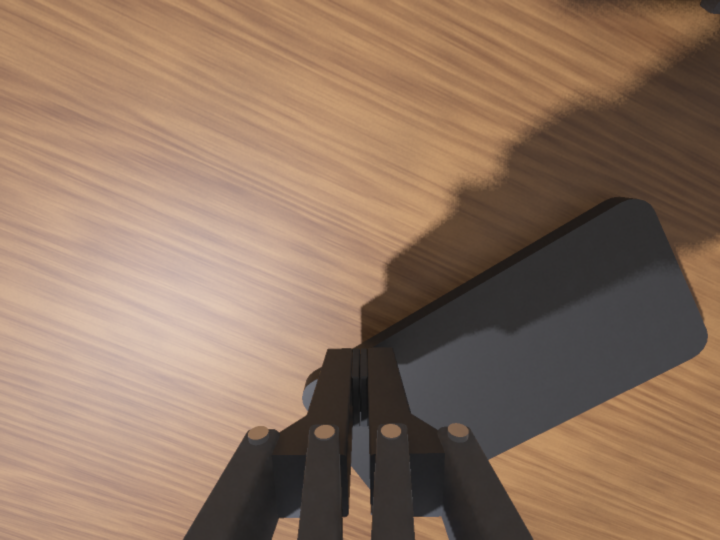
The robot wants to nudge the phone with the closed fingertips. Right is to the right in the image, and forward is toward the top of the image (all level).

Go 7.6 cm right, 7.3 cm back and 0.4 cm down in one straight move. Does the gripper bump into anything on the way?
No
